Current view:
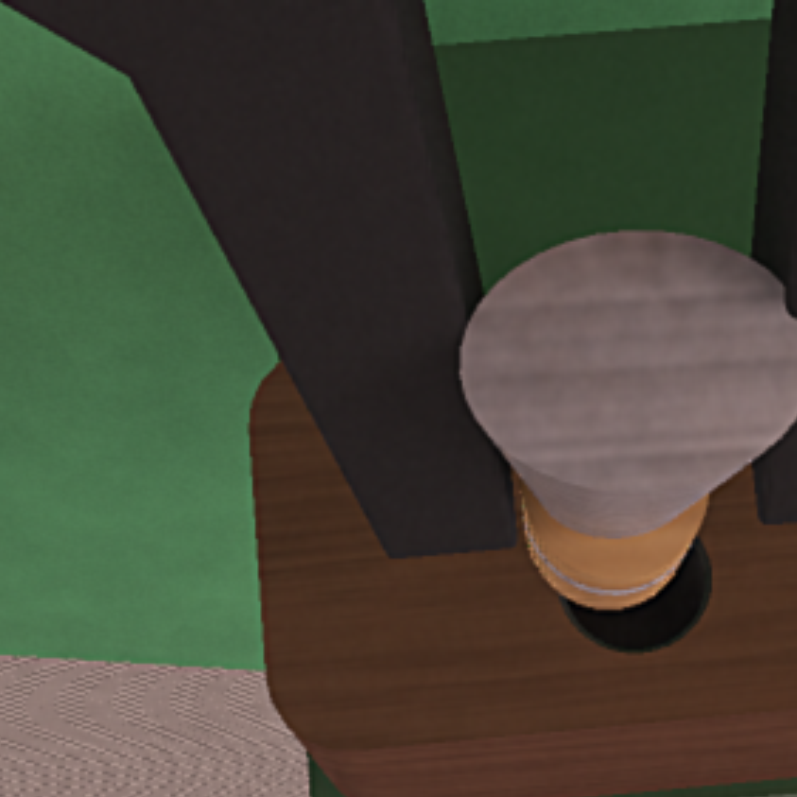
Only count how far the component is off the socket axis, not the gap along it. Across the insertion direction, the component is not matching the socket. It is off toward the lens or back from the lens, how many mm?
Toward the lens, 5.5 mm.
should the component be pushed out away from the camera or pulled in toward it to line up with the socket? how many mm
pushed out away from the camera, 5.5 mm
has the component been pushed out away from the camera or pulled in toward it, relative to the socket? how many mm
pulled in toward the camera, 5.5 mm
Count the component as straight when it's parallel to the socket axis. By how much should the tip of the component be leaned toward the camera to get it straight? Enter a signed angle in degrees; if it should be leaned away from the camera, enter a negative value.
17°
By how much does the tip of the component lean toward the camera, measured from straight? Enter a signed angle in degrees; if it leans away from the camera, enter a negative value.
-17°
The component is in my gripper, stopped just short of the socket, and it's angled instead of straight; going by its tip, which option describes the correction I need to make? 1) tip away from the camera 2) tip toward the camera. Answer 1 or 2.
2
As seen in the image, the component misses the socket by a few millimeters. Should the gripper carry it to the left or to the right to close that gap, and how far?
To the right, 2.4 mm
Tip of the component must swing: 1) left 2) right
2
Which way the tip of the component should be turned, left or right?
It should be turned to the right.
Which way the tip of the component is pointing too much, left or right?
It points too much to the left.
